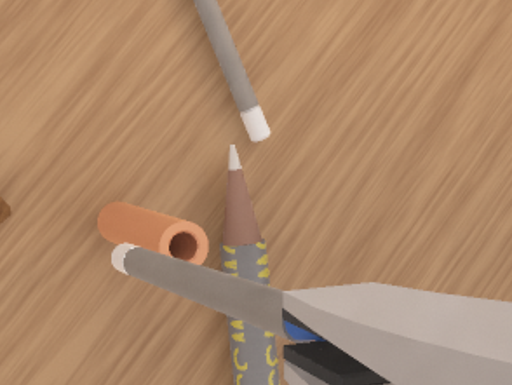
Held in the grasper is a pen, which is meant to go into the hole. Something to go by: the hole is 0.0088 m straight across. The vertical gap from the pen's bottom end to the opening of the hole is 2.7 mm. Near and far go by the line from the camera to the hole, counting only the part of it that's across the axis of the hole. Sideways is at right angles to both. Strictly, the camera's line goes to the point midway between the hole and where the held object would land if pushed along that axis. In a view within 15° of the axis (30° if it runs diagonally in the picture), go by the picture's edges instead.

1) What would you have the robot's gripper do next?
Swing the pen's tail end 2 deg down in the image, pivoting on its leading end. Shift the pen 0.010 m up in the image and 0.016 m farther from the camera. Then push it straight in.
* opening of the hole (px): [183, 247]
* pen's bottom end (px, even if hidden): [124, 257]
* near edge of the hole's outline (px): [171, 241]
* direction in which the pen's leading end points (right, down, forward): [-0.38, 0.01, 0.93]
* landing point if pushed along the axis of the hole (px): [121, 256]
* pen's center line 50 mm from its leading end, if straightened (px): [176, 283]
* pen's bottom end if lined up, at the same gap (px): [186, 248]
